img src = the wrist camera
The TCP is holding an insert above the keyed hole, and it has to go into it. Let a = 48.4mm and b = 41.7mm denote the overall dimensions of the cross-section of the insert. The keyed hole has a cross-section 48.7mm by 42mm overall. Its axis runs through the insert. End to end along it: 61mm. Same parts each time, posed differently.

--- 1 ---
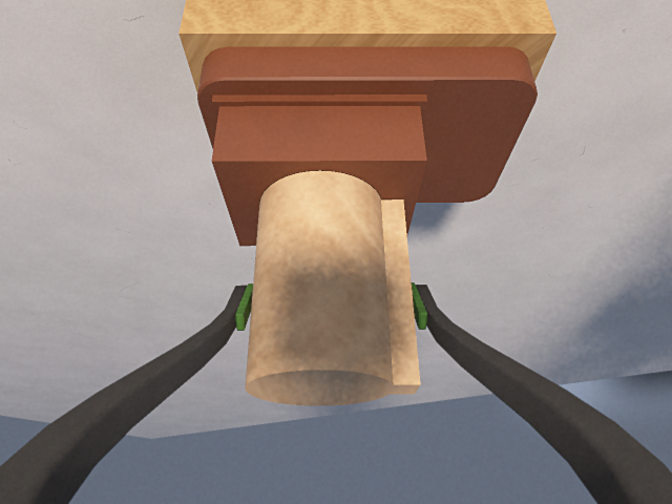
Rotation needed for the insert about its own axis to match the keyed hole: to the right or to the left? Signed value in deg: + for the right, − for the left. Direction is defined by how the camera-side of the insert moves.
0
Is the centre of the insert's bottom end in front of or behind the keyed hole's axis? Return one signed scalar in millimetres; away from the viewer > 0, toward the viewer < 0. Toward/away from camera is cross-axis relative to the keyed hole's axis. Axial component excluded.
0.0
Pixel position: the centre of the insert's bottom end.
(321, 209)
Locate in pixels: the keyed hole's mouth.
(321, 208)
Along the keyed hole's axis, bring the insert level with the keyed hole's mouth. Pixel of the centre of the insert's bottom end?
(321, 208)
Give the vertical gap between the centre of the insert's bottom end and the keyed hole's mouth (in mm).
0.1 mm

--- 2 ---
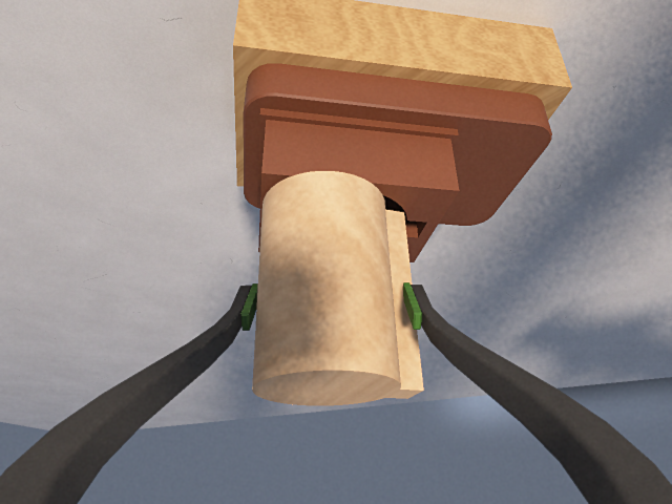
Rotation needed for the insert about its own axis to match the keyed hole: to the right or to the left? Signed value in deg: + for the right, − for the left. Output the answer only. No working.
-9
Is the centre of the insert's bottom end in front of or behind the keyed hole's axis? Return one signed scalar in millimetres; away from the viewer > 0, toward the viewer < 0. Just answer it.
-11.1
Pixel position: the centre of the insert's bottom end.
(324, 209)
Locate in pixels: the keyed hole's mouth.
(349, 224)
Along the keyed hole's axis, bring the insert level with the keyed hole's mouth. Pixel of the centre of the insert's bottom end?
(324, 207)
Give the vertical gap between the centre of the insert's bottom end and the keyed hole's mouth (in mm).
0.6 mm

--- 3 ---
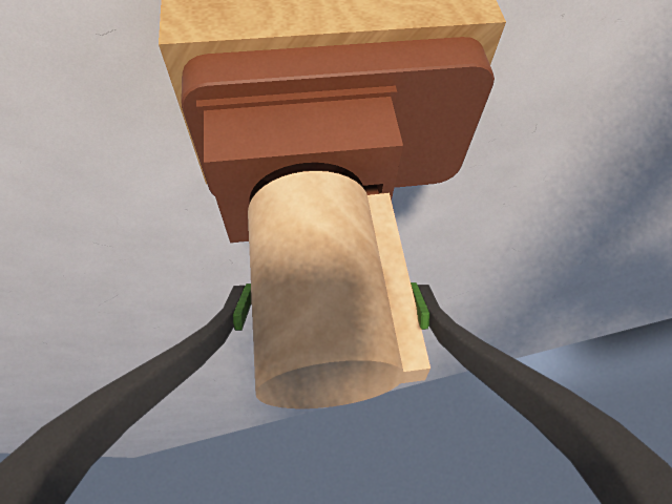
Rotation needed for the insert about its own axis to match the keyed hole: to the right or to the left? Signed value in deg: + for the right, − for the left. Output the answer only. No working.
+2
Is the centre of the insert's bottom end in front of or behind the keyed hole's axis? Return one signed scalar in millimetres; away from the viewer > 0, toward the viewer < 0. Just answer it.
-6.4
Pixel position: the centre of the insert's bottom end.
(309, 211)
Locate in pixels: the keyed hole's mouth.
(307, 199)
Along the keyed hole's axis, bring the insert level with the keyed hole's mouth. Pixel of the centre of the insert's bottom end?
(306, 189)
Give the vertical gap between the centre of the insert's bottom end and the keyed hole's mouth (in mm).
9.7 mm

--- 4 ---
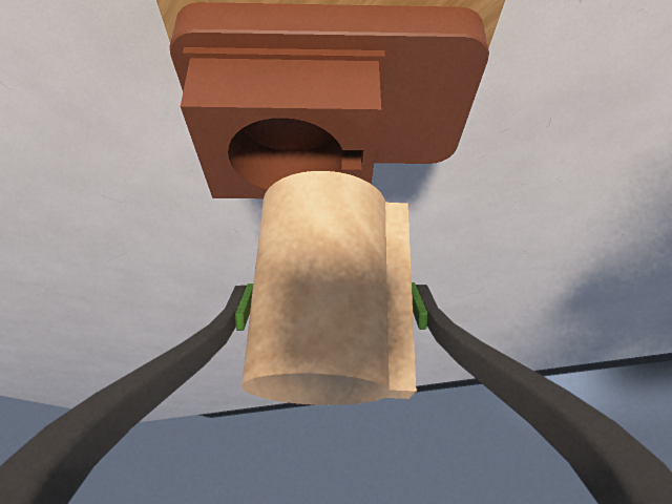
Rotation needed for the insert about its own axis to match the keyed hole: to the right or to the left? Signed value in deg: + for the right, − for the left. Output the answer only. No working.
-2
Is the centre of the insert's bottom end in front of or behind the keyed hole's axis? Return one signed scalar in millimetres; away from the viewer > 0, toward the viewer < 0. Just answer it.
-2.1
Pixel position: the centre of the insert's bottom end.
(324, 208)
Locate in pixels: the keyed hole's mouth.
(286, 159)
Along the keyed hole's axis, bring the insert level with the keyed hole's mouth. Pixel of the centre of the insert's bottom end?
(325, 157)
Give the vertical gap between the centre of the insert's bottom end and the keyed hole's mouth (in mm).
21.9 mm

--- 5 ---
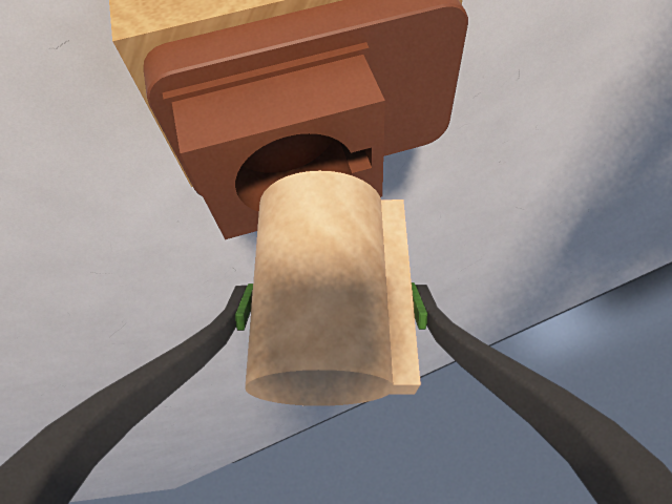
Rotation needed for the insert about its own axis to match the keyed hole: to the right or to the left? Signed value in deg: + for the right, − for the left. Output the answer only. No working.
-4
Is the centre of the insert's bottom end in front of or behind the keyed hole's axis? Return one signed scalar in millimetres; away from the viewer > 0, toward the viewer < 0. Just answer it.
+4.0
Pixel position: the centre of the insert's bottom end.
(321, 209)
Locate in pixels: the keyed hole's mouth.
(295, 178)
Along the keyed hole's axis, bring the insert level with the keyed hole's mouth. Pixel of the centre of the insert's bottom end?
(311, 180)
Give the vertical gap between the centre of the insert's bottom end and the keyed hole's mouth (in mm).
12.8 mm

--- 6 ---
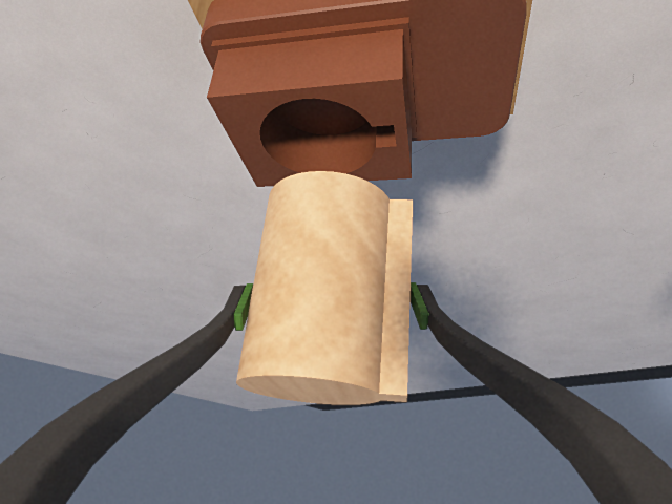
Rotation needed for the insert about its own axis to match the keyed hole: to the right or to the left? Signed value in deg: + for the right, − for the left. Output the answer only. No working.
-4
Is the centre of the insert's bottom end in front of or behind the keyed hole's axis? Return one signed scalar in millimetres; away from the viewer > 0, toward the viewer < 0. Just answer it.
+1.4
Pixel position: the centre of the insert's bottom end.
(330, 207)
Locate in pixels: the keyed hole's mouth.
(318, 141)
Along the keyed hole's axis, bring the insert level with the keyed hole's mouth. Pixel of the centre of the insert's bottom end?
(335, 145)
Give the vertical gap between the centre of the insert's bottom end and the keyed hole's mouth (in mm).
26.4 mm

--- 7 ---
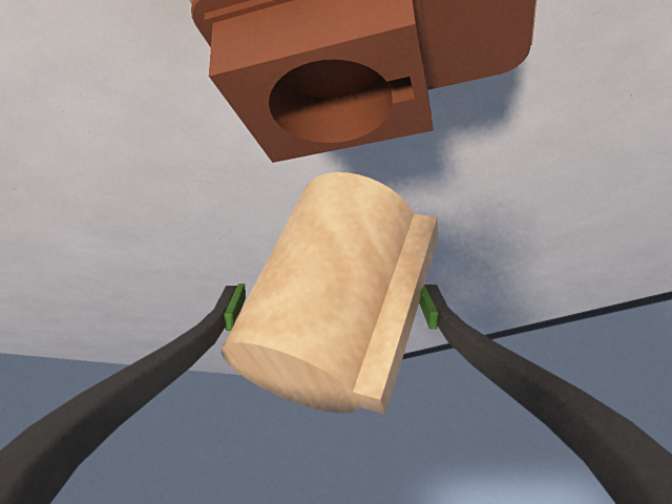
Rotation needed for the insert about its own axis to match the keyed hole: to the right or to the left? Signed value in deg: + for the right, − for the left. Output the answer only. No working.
-2
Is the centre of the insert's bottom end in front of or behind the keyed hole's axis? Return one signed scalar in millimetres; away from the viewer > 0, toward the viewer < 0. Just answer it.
+17.3
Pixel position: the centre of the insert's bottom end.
(358, 216)
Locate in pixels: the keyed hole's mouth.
(331, 105)
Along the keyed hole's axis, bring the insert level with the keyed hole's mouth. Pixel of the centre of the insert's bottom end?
(353, 135)
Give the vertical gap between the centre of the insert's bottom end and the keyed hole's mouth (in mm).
33.7 mm

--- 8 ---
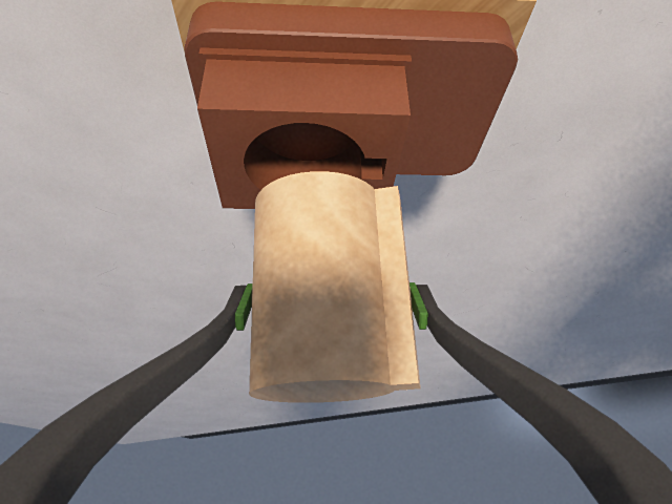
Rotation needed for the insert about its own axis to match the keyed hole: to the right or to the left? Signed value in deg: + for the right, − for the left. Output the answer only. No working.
+15
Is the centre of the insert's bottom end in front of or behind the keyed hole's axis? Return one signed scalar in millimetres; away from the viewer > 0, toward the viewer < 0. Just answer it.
+3.5
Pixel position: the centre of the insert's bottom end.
(317, 205)
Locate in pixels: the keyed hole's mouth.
(305, 167)
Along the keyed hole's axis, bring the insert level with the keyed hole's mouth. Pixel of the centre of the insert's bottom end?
(318, 174)
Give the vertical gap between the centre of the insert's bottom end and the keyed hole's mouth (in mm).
13.7 mm
